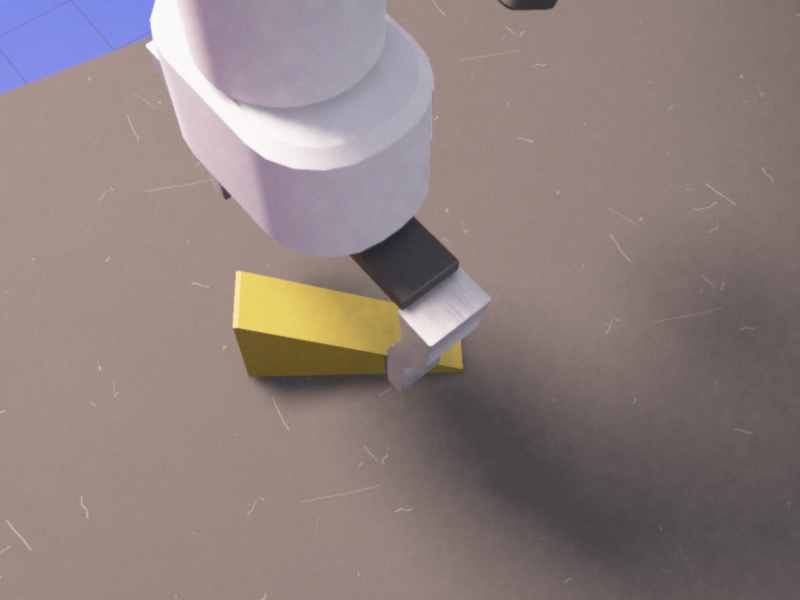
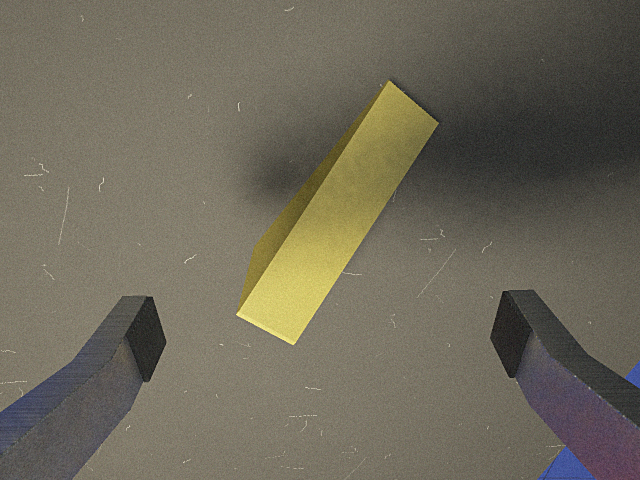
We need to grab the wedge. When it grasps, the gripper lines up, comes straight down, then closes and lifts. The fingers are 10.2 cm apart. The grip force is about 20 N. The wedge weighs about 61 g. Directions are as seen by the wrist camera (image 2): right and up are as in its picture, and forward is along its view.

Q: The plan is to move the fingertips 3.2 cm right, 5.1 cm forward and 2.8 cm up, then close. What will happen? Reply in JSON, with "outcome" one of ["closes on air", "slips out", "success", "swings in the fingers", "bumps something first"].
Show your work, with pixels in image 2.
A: Open fingertips: (280, 231) and (517, 227)
Their height above the table: 1.4 cm
Way in: a finger hits the wedge at (251, 292).
Answer: {"outcome": "bumps something first"}

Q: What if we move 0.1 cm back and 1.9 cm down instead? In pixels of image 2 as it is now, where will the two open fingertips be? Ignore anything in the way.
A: (159, 383) and (496, 379)

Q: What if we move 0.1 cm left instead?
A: (158, 319) and (493, 314)

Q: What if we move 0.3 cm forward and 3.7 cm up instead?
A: (163, 199) and (491, 193)
